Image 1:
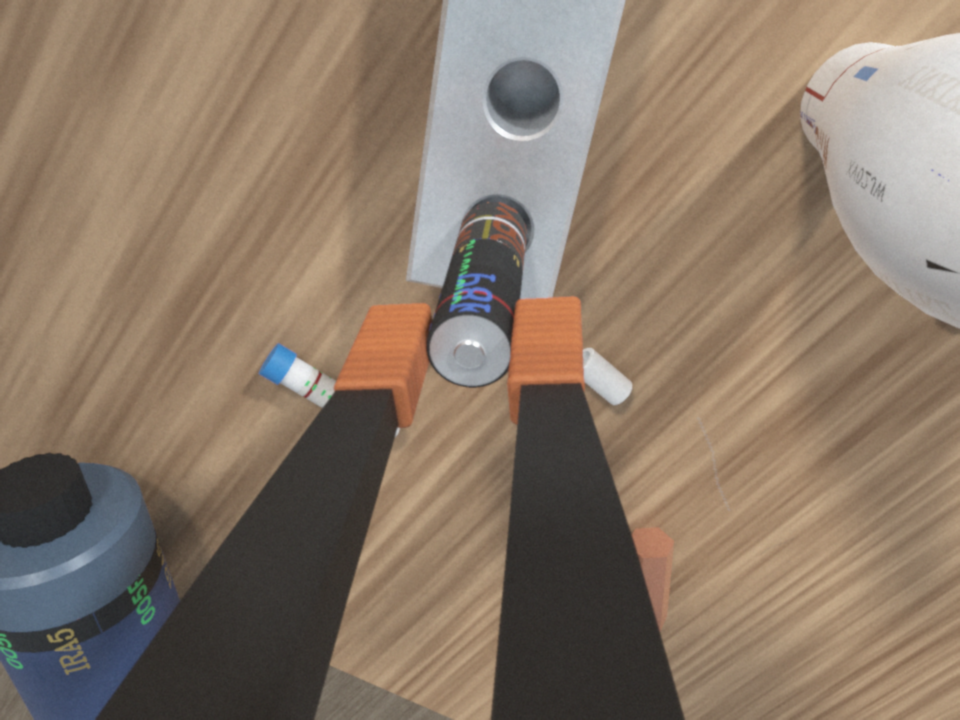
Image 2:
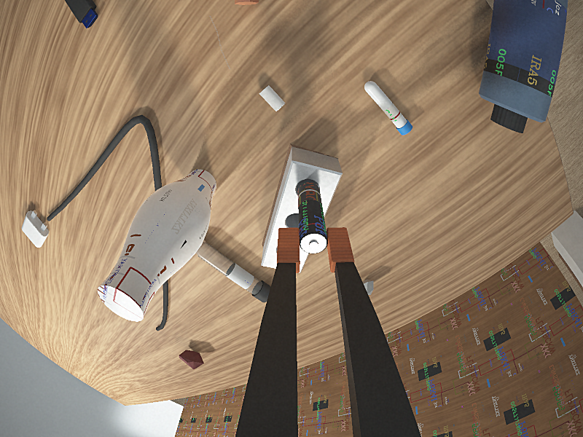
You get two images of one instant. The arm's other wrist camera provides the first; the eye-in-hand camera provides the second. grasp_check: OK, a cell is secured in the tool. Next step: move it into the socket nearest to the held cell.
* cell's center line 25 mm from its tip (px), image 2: [311, 214]
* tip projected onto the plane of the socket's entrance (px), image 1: [494, 229]
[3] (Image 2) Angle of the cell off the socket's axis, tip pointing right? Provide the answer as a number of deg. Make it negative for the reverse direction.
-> 0
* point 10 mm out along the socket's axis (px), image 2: [308, 197]
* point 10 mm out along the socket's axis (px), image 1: [494, 248]
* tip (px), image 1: [493, 233]
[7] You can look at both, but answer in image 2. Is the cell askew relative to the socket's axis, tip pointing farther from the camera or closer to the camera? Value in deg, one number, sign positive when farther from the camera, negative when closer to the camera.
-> 0
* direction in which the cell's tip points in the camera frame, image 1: [0.09, -0.52, 0.85]
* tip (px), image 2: [308, 191]
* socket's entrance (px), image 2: [307, 189]
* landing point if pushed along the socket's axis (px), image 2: [308, 189]
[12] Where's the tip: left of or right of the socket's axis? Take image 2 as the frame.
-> right
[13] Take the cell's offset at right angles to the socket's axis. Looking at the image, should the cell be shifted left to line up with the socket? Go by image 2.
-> Yes
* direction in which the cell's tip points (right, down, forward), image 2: [0.00, -0.59, 0.81]
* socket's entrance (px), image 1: [497, 230]
